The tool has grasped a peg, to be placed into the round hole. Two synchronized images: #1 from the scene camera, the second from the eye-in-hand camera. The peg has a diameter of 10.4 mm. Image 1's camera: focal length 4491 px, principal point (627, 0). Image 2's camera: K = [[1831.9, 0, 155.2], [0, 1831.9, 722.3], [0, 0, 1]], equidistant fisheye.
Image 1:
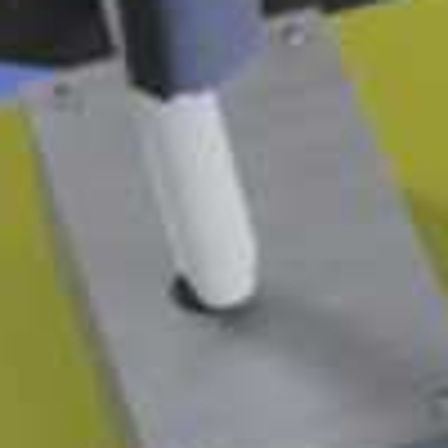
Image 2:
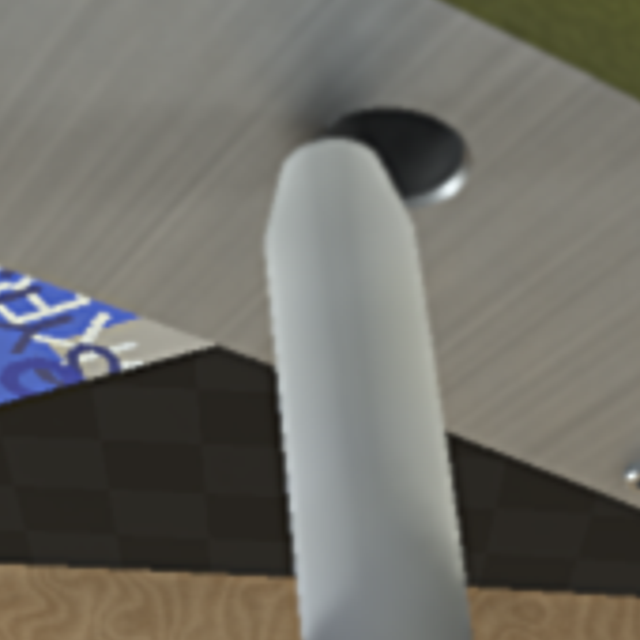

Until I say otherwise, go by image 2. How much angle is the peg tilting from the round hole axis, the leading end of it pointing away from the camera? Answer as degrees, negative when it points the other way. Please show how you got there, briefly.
If it were straight, the peg would be seen about 51° from end-on
It's seen about 50° from end-on
Its tail end leans 51 - 50 = 1° nearer to the camera, so its leading end points further from the camera
Answer: +1
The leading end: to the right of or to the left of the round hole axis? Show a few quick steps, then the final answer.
Leading end at (330, 171), round hole at (390, 160)
Gap along the axis ≈ 2.2 mm
Pushed straight in, it lands at (331, 148)
Its miss has a component of 59.0 px to the left
Scale that way ≈ 13.87 px/mm
Offset = 59.0 / 13.87 = 4.3 mm
Answer: Left
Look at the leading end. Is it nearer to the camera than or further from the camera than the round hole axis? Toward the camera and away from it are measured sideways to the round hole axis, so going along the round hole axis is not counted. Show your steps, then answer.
Image 2: leading end at (330, 171), round hole at (390, 160)
Image 1: leading end at (226, 290), round hole at (211, 283)
Let g be the gap along the axis, d the offset away from image 2's camera, and s the offset to the right in image 2
s ≈ -4.3 mm
In image 2 it looks 0.9 mm out along the axis: 0.77 g + 0.64 d + 0.01 s = 0.9
In image 1 it looks 1.8 mm across the axis (right is positive): 0.77 d - 0.64 s = 1.8
Solving: g = 2.3 mm, d = -1.2 mm
Answer: Nearer
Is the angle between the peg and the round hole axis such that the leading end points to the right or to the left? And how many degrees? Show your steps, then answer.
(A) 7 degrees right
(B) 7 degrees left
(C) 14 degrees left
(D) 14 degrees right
Leading end at (330, 171)
30 mm back along its center line: (376, 537)
If it were straight, that would be at (313, 540)
The difference has a component of 62.1 px to the right
At about 15.87 px/mm, that's 62.1 / 15.87 = 3.9 mm
Its tail end leans asin(3.9 / 30) = 7° that way, so its leading end points to the left
Answer: B
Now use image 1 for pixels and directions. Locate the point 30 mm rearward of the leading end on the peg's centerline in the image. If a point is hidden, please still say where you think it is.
(177, 113)
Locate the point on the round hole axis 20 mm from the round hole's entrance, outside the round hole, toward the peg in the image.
(193, 174)
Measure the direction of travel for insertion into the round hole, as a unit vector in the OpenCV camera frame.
[0.05, 0.76, 0.65]
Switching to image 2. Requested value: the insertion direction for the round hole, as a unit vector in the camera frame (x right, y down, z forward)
[0.08, -0.92, 0.37]
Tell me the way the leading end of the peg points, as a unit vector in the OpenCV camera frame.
[-0.05, -0.92, 0.39]
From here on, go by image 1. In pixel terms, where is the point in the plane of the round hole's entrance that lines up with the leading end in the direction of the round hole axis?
(228, 301)
